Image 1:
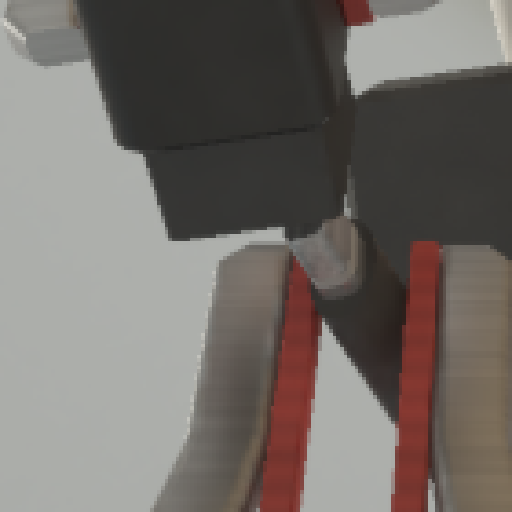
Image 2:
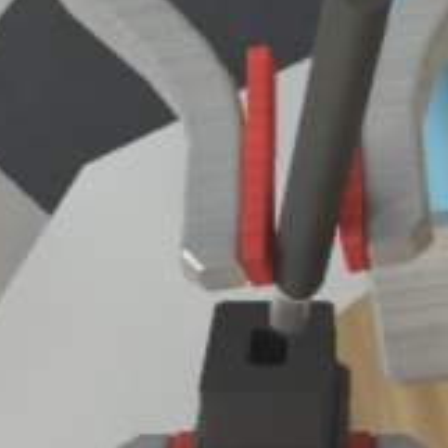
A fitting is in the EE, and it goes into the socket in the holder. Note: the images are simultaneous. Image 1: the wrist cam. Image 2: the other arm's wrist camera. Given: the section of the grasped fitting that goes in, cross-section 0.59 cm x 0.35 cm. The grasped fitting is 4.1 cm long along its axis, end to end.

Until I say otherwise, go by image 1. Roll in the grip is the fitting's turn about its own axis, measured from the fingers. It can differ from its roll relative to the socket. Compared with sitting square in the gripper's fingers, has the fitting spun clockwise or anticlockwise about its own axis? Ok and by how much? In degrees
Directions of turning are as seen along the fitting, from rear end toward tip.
Clockwise, 4°
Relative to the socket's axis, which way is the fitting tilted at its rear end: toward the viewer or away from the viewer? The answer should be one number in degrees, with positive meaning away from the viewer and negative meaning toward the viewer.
7
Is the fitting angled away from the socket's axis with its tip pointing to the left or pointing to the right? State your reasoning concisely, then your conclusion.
Tip at [304, 210]
10 mm back along its center line: [357, 291]
If it were straight, that would be at [331, 313]
The difference has a component of 31.1 px to the right
At about 13.02 px/mm, that's 31.1 / 13.02 = 2.4 mm
Its rear end leans asin(2.4 / 10) = 14° that way, so its tip points to the left
Answer: Left
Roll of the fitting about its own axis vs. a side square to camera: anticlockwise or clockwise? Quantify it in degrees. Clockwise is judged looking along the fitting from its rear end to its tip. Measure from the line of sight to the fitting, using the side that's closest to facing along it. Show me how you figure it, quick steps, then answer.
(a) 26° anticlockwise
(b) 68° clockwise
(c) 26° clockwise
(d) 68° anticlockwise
Across its tip, its midline runs from [283, 216] to [326, 203]
Square to the camera, that would run from [284, 223] to [324, 196]
So it's rolled about 26° anticlockwise
Answer: a
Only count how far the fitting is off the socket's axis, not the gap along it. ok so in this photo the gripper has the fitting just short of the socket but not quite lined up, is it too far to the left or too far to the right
too far to the right
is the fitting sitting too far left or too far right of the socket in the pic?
too far right
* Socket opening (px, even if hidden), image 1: [266, 169]
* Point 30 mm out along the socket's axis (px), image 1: [346, 468]
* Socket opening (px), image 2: [269, 345]
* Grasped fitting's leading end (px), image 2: [288, 311]
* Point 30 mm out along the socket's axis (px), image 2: [254, 82]
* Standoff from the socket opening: 4.1 mm
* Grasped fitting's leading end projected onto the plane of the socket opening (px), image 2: [289, 344]
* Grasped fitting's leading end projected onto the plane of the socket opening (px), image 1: [293, 165]
